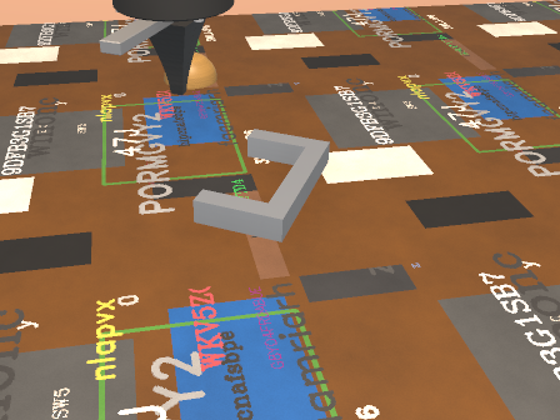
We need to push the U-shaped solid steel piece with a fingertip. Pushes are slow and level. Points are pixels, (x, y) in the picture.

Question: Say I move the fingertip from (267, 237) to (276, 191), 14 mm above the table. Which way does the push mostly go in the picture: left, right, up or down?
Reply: up

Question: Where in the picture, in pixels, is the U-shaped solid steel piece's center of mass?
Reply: (279, 181)

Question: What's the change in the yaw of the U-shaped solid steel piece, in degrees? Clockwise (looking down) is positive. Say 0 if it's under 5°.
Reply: 0
